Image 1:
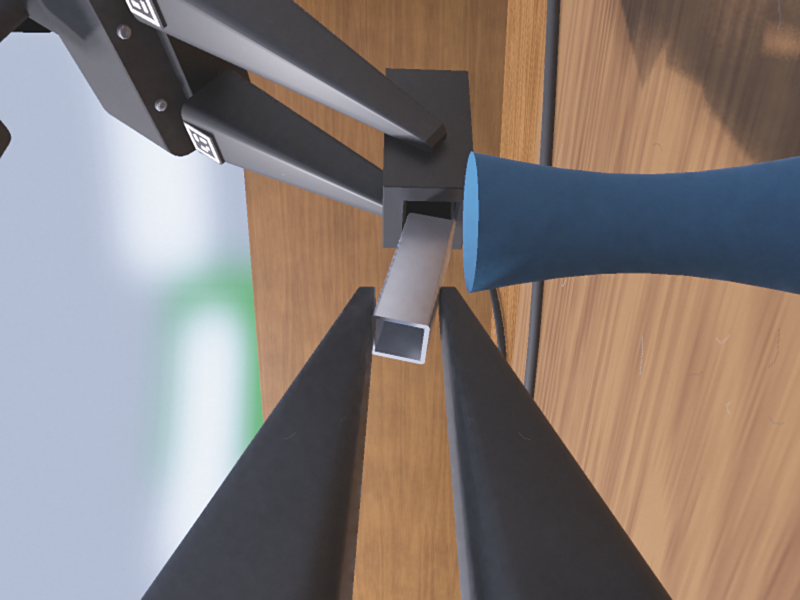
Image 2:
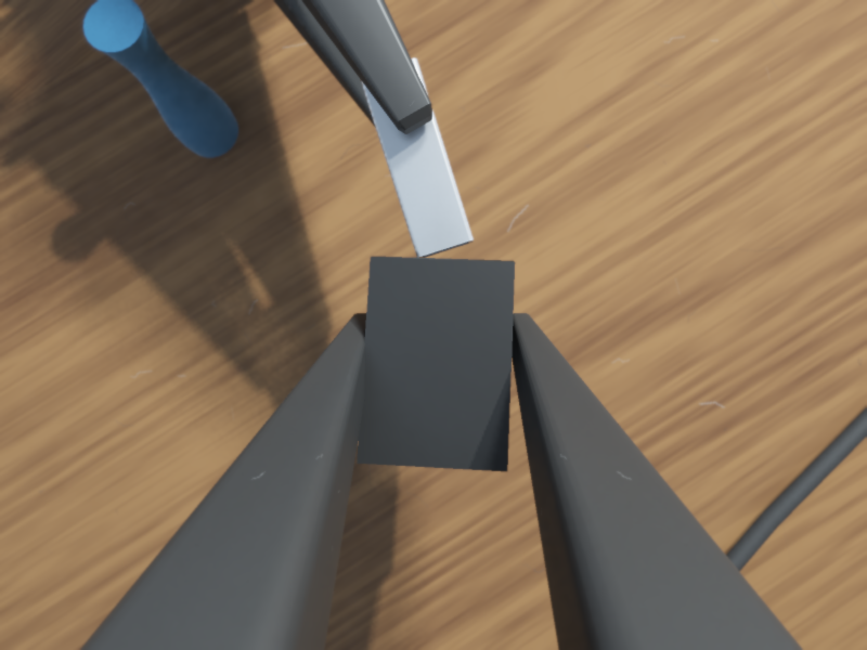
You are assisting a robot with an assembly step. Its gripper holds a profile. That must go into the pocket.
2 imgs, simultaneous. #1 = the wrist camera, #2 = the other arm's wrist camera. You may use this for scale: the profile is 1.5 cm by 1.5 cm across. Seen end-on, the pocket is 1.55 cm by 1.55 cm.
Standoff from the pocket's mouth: 5.8 mm
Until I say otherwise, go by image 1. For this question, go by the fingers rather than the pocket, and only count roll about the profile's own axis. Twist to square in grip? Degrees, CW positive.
-4°
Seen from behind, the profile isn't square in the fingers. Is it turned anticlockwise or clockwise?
clockwise
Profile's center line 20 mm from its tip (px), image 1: (417, 275)
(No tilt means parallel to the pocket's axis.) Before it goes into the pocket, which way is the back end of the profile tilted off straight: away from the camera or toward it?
The back end is tilted 21° toward the camera.
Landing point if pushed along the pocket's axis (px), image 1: (429, 220)
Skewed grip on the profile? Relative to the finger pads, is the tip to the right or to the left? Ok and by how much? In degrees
Right, 11°
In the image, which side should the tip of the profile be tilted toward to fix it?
Left
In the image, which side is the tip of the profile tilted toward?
Right
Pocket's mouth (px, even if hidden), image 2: (438, 271)
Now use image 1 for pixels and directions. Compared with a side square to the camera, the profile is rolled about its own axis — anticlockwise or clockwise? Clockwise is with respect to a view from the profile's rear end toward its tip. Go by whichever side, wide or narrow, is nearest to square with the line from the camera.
Anticlockwise
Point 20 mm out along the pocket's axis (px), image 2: (442, 197)
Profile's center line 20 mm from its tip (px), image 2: (422, 176)
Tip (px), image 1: (429, 235)
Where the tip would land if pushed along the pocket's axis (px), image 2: (444, 271)
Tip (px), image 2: (445, 249)
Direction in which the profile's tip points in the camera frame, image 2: [0.30, 0.95, 0.07]
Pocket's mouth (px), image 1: (429, 217)
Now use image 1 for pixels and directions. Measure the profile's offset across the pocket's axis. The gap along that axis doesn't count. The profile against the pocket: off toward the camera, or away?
away
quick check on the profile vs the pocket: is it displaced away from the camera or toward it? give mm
away from the camera, 1.6 mm
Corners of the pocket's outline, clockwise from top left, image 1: (406, 202), (456, 203), (451, 231), (404, 230)
